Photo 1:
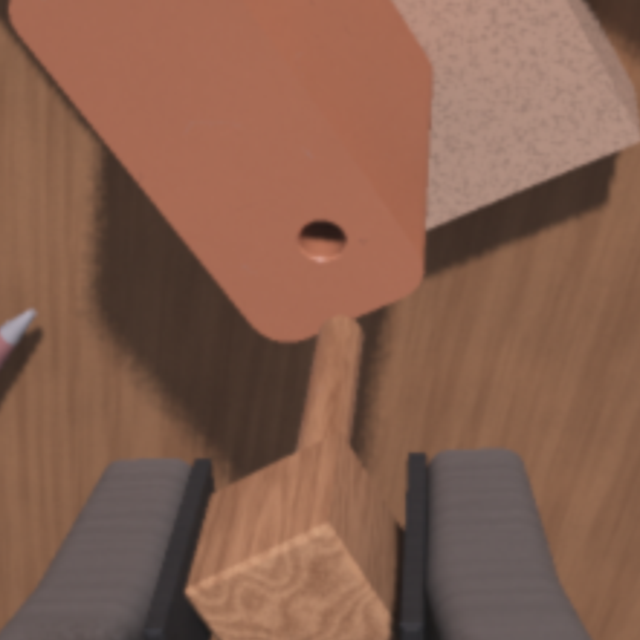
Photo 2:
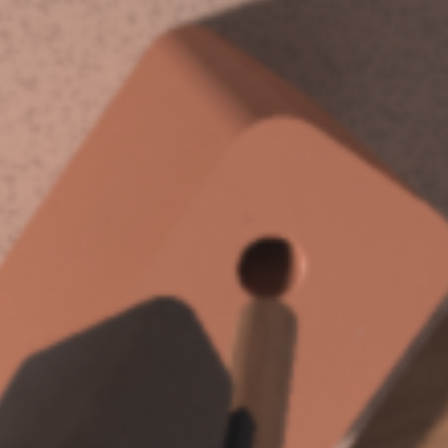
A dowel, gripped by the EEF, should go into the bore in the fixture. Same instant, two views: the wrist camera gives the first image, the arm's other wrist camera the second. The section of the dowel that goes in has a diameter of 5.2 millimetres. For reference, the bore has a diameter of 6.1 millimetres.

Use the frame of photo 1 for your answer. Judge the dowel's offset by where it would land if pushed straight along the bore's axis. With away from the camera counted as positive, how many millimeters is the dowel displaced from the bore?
-4.4 mm

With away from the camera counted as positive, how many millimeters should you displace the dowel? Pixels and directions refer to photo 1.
4.4 mm

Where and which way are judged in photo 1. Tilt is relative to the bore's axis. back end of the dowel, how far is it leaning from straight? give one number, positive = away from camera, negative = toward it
-16°

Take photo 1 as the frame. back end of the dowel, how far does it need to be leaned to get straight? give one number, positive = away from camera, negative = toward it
+16°

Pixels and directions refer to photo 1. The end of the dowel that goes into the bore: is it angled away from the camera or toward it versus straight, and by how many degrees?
Away from the camera, 16°

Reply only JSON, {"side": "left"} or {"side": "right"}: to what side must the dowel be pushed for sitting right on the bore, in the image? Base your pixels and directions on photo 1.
{"side": "left"}

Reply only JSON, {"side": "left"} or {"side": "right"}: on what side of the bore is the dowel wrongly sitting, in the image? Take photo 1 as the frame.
{"side": "right"}

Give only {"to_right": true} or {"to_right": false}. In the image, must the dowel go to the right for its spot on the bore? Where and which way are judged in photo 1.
{"to_right": false}
